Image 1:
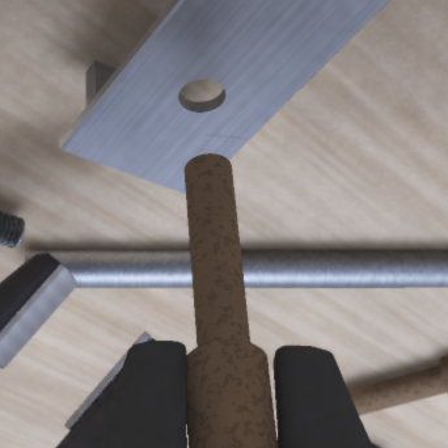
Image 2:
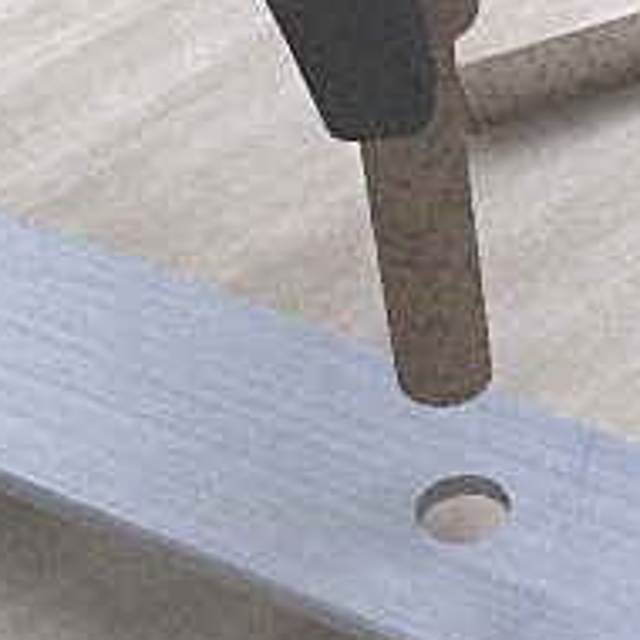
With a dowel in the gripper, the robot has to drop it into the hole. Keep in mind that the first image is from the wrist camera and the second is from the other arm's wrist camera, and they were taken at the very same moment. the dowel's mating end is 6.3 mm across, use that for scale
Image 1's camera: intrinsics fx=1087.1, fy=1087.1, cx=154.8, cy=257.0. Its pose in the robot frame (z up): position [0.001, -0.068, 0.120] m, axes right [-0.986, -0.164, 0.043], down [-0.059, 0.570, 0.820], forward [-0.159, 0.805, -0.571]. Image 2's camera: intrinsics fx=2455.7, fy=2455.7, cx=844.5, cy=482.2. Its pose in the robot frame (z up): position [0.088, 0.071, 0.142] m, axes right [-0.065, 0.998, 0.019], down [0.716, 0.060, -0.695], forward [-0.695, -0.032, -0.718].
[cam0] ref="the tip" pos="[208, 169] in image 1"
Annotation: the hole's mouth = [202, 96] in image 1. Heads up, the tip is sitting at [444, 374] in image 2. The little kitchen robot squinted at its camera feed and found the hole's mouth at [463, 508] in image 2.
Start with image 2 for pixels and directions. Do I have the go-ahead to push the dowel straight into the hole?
Yes. It's lined up and straight, so push it straight in.
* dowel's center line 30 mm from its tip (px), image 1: [225, 368]
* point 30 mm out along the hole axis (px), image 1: [218, 275]
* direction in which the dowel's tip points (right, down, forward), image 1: [-0.04, -0.82, 0.57]
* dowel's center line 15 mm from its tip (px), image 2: [420, 198]
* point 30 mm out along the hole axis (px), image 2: [417, 172]
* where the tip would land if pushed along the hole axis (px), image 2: [463, 509]
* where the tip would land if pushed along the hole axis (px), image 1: [201, 96]

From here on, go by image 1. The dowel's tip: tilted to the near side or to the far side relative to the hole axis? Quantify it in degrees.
0 degrees

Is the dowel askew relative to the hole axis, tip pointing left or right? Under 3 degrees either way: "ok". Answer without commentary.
ok

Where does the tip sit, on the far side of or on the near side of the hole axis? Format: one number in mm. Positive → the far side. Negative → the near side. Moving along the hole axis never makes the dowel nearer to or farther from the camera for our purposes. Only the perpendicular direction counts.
0.0
